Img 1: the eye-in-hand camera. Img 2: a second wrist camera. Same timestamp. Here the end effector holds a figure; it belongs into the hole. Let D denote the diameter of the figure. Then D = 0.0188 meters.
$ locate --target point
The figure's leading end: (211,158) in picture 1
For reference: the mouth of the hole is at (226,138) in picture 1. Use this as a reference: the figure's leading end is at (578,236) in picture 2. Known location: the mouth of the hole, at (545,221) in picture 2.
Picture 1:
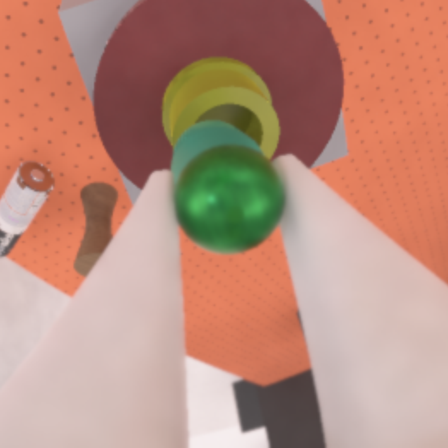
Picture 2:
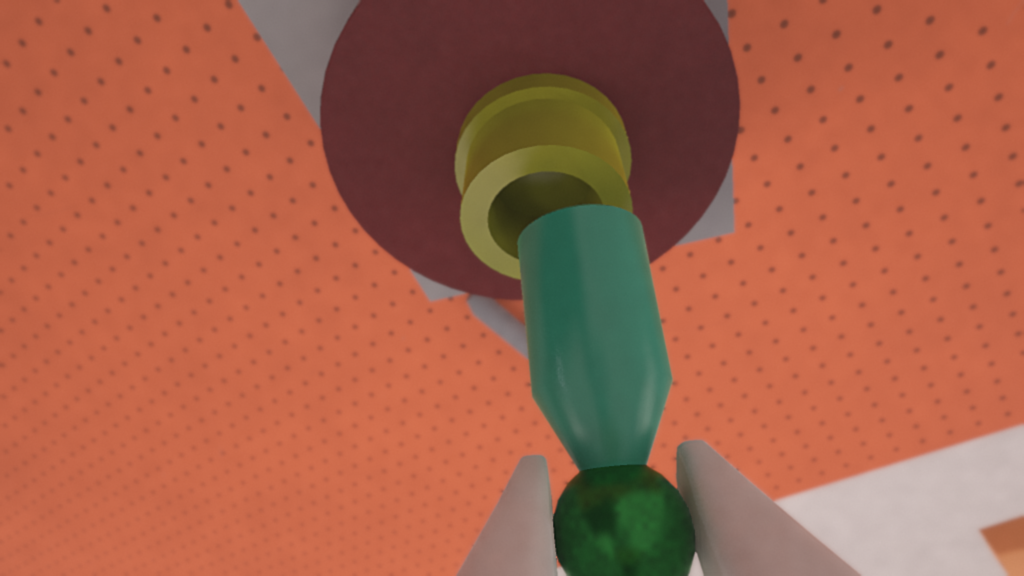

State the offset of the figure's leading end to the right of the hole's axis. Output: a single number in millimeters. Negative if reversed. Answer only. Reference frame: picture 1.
-5.1

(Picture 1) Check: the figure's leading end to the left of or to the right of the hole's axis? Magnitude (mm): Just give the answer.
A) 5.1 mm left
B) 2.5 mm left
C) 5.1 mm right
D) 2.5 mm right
A

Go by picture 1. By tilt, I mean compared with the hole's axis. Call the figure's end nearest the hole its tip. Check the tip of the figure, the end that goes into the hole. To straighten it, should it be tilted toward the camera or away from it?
Toward the camera

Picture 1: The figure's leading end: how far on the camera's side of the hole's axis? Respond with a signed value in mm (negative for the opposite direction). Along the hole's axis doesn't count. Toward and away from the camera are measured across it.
-0.6
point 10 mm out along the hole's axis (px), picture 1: (233,156)
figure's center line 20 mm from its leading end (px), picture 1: (218,173)
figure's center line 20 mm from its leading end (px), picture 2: (597,364)
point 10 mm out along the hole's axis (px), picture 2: (548,263)
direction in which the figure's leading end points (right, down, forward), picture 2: [-0.08, -0.91, 0.40]
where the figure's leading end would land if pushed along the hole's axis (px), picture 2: (575,210)
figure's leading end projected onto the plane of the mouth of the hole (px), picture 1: (208,146)
